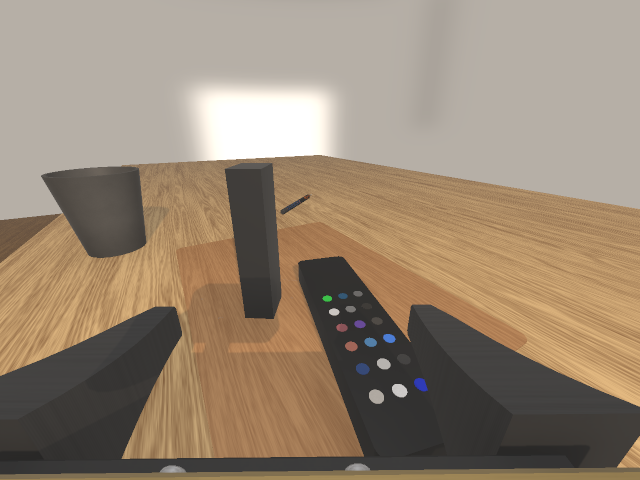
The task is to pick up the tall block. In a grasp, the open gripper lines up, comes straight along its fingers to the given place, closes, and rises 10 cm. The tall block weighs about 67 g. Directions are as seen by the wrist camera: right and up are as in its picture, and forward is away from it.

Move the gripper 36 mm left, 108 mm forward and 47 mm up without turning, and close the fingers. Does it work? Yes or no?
Yes
